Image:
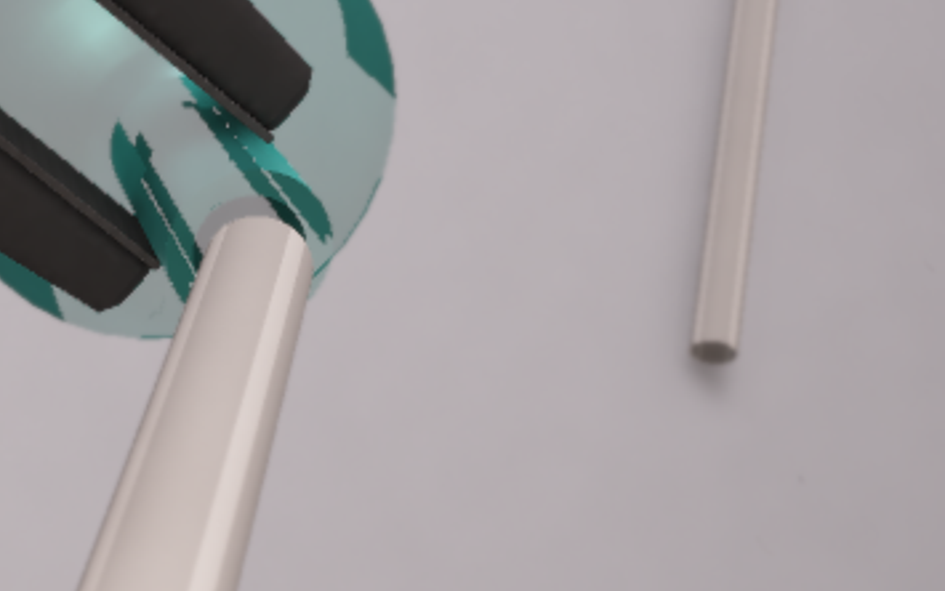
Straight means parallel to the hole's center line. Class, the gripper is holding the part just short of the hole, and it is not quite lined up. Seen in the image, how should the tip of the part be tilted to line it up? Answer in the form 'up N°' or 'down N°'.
down 3.2°
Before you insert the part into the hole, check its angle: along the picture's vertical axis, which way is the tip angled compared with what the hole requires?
Up
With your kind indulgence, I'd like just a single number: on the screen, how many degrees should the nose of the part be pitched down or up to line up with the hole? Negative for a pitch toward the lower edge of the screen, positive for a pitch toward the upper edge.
-3.2°
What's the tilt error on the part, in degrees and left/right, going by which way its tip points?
18.4° right
